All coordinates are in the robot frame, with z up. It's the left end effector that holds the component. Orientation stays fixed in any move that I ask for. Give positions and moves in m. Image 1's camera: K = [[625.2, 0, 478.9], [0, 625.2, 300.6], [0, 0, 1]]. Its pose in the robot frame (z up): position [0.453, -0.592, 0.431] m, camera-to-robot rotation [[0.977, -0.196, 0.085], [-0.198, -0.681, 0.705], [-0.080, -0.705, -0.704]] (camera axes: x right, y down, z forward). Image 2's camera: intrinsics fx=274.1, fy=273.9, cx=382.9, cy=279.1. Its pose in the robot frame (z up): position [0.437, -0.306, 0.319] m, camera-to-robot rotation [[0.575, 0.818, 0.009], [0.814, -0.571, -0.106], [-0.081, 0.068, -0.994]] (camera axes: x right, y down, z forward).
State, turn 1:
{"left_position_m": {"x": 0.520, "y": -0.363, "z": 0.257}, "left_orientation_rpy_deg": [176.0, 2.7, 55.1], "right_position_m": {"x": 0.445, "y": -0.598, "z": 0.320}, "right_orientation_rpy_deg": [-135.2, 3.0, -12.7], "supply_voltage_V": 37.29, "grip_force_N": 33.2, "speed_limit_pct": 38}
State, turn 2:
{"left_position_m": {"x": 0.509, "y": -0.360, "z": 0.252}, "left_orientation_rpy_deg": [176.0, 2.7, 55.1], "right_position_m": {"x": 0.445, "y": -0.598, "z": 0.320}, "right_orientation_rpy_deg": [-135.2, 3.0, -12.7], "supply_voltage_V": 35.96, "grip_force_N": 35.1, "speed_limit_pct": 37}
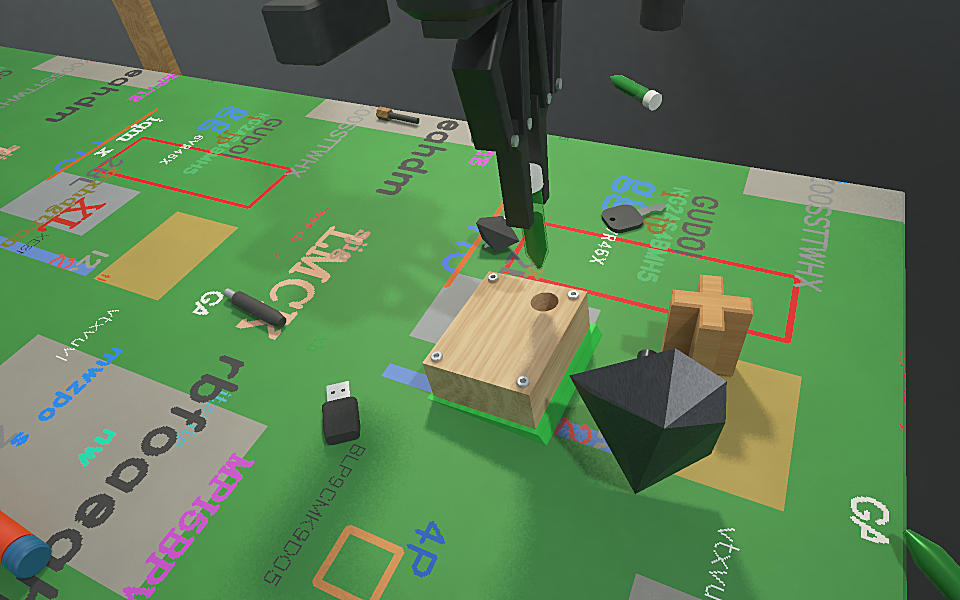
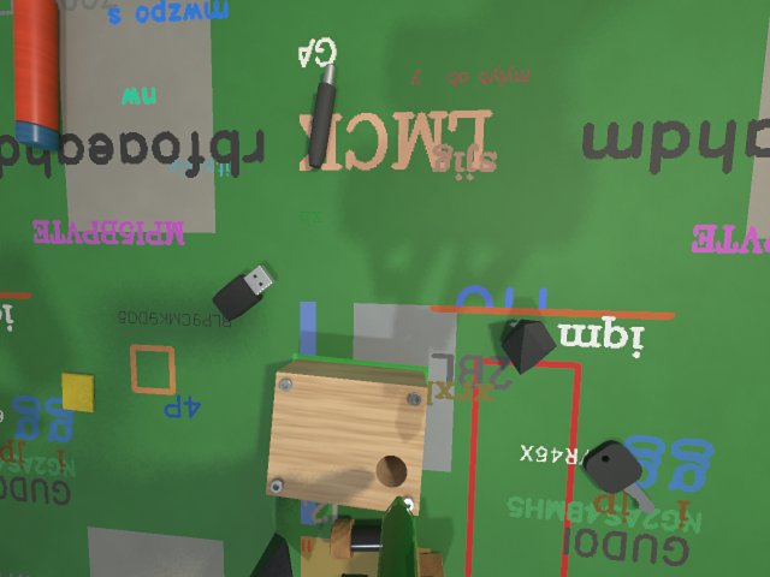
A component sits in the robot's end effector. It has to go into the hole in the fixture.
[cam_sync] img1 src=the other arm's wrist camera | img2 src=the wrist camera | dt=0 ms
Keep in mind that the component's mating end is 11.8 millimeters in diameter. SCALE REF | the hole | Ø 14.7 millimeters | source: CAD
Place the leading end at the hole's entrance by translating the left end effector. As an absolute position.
{"x": 0.510, "y": -0.366, "z": 0.233}
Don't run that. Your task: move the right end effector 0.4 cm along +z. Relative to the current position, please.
{"x": 0.000, "y": 0.000, "z": 0.004}
